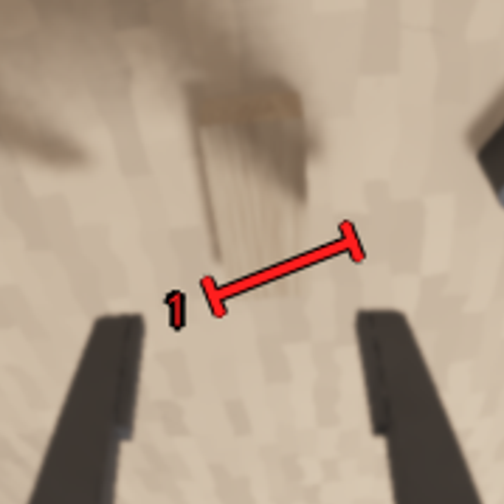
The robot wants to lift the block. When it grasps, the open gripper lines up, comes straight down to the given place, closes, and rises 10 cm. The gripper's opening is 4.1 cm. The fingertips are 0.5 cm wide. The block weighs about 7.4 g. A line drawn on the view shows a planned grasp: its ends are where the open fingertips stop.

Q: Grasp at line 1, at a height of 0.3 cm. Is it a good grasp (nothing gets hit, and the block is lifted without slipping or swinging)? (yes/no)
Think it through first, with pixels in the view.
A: Open fingertips: (213, 296) and (352, 241)
Way in: clear.
The fingers overlap it by 0.8 cm from their tips.
They meet a corner or a slope.
That's too steep for friction to hold.
Answer: no
